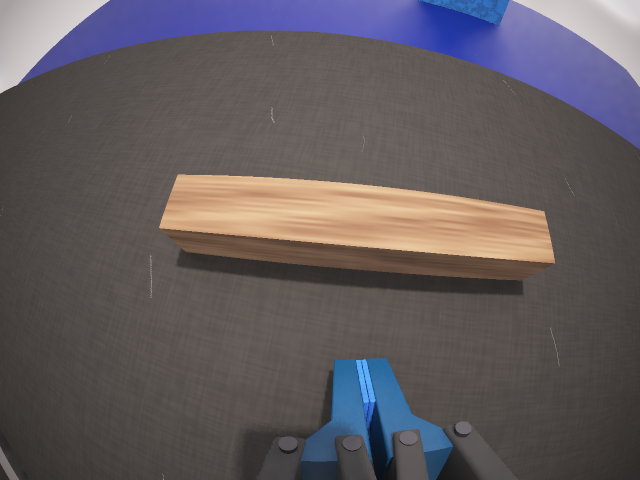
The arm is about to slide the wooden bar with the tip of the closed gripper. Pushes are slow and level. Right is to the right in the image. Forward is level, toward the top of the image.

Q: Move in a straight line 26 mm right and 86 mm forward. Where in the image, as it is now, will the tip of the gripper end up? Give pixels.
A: [404, 182]

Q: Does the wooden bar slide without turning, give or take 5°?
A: No.
